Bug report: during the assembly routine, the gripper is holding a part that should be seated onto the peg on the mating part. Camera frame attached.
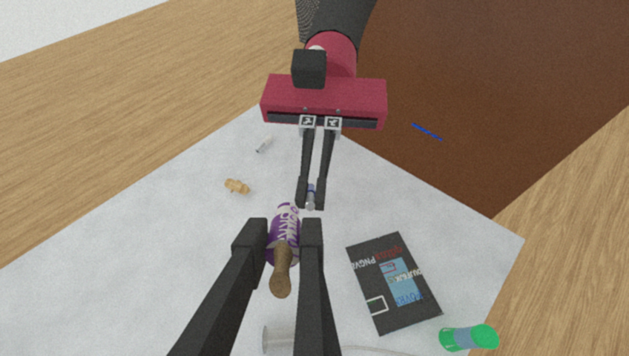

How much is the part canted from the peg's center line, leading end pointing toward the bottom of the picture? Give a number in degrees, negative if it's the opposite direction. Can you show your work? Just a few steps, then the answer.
Leading end at (287, 212)
30 mm back along its center line: (283, 249)
If it were straight, that would be at (279, 227)
The difference has a component of 23.5 px toward the bottom of the picture
At about 2.4 px/mm, that's 23.5 / 2.4 = 9.8 mm
Its rear end leans asin(9.8 / 30) = 19° that way, so its leading end points toward the top of the picture
So: -19
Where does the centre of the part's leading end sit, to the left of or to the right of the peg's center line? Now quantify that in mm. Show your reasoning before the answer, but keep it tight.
Leading end at (287, 212), peg at (310, 206)
Gap along the axis ≈ 44.1 mm
Pushed straight on, it lands at (293, 199)
Its miss has a component of 16.4 px to the left
Scale that way ≈ 1.4 px/mm
Offset = 16.4 / 1.4 = 11.7 mm
So: left, 11.7 mm
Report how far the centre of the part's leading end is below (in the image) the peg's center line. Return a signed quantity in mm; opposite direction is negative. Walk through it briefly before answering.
Leading end at (287, 212), peg at (310, 206)
Gap along the axis ≈ 44.1 mm
Pushed straight on, it lands at (293, 199)
Its miss has a component of 6.7 px toward the top of the picture
Scale that way ≈ 1.38 px/mm
Offset = 6.7 / 1.38 = 4.9 mm
So: -4.9
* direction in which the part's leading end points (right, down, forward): [-0.04, -0.39, 0.92]
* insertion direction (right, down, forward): [0.01, -0.07, 1.00]
